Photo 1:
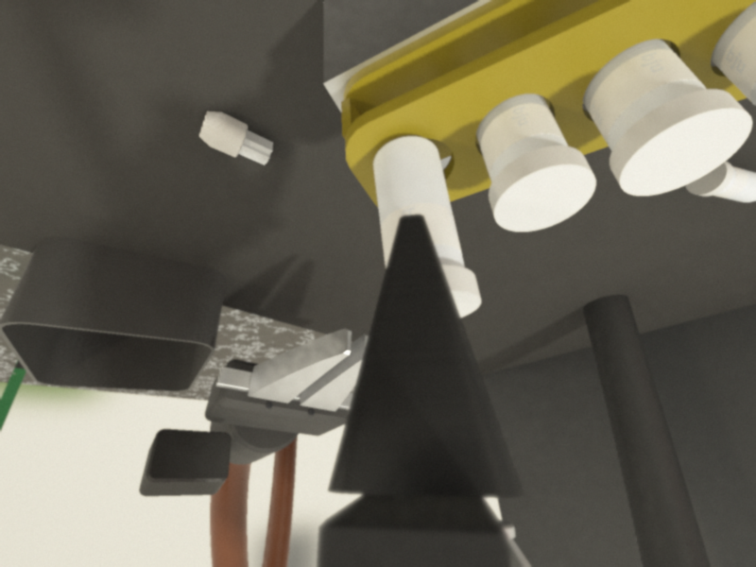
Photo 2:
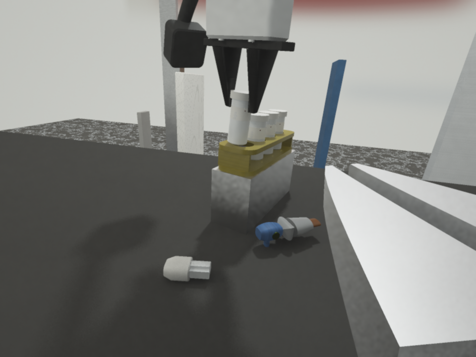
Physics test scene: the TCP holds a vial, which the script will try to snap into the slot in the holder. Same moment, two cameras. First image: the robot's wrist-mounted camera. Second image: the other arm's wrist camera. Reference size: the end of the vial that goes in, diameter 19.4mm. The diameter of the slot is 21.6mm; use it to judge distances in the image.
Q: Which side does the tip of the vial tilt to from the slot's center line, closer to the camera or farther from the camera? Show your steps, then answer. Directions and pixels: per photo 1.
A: If it were straight, the vial would be seen about 42° from end-on
It's seen about 47° from end-on
Its back end leans 47 - 42 = 5° farther from the camera, so its tip points closer to the camera
=> Closer

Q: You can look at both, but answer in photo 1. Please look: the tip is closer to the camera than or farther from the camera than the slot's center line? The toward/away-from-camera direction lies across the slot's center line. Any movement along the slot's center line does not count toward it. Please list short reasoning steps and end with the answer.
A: Photo 1: tip at (405, 160), slot at (419, 168)
Photo 2: tip at (237, 142), slot at (243, 144)
Let g be the gap along the axis, d the offset away from photo 1's camera, and s the offset to the right in photo 1
s ≈ -3.6 mm
In photo 1 it looks -3.1 mm out along the axis: 0.69 g + 0.72 d + 0.02 s = -3.1
In photo 2 it looks 1.1 mm out along the axis: 0.97 g - 0.15 d + 0.18 s = 1.1
Solving: g = 1.0 mm, d = -5.2 mm
=> Closer

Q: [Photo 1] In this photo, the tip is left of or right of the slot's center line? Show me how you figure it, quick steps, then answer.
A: Tip at (405, 160), slot at (419, 168)
Gap along the axis ≈ 1.0 mm
Pushed straight in, it lands at (405, 157)
Its miss has a component of 12.2 px left
Scale that way ≈ 3.34 px/mm
Offset = 12.2 / 3.34 = 3.7 mm
=> Left
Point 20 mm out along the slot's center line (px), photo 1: (428, 218)
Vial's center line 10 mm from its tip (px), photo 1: (410, 186)
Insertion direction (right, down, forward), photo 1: [-0.07, -0.87, 0.49]
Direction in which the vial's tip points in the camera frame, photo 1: [-0.10, -0.90, 0.42]
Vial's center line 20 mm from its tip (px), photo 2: (239, 122)
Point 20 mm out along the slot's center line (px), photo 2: (244, 123)
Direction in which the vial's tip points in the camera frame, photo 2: [-0.13, 0.90, 0.41]
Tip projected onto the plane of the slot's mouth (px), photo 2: (236, 143)
